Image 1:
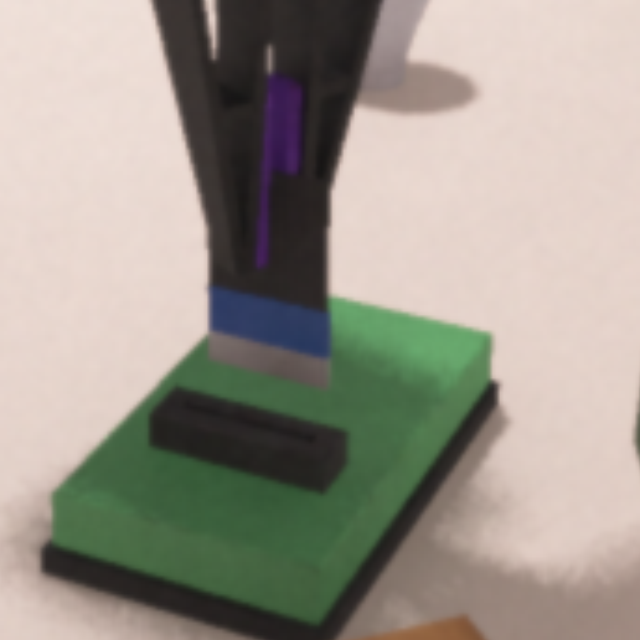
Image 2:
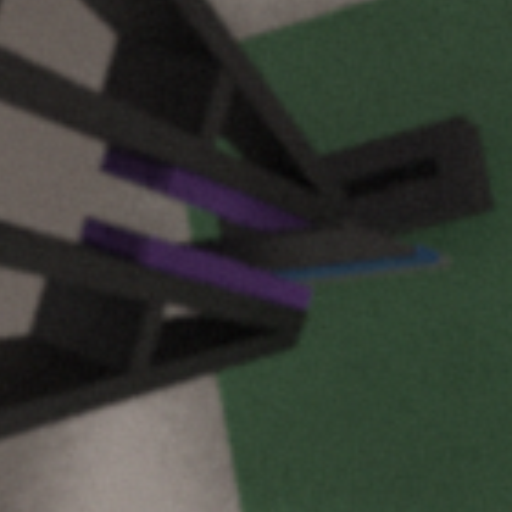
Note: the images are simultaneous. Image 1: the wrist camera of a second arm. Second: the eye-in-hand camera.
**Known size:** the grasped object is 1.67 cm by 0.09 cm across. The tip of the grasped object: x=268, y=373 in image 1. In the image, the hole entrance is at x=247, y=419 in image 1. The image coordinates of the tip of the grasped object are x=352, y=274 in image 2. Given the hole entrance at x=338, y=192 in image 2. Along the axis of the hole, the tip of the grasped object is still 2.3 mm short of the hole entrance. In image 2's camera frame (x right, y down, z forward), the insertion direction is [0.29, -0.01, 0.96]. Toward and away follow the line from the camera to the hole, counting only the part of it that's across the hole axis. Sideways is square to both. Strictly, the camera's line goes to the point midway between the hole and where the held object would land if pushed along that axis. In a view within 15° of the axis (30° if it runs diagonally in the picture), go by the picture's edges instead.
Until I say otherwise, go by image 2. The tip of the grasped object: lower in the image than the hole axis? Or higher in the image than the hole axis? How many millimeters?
Lower, 5.7 mm

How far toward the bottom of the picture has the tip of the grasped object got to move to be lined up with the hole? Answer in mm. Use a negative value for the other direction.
-5.7

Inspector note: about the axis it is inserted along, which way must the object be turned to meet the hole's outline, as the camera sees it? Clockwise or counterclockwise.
counterclockwise

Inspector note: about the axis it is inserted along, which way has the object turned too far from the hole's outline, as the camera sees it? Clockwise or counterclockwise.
clockwise

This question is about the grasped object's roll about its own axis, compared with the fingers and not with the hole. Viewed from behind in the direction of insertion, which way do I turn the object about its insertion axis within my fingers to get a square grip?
Clockwise

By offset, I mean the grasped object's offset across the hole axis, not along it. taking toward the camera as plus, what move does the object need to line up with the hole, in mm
-4.9 mm

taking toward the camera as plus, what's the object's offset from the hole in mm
+4.9 mm

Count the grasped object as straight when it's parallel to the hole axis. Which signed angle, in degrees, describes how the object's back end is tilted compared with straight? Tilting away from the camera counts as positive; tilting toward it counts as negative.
-5.4°

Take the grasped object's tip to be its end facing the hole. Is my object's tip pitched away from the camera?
Yes.
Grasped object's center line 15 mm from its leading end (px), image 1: x=267, y=259
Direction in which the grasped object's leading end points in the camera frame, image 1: [0.03, 0.94, 0.35]
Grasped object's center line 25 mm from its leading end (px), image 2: x=229, y=243
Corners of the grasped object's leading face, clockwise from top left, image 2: x=255, y=280, x=451, y=257, x=452, y=268, x=256, y=291
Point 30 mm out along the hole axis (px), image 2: x=150, y=102
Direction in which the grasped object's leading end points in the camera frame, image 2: [0.22, -0.07, 0.97]
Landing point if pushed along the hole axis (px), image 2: x=363, y=278
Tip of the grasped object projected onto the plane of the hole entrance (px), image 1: x=268, y=389
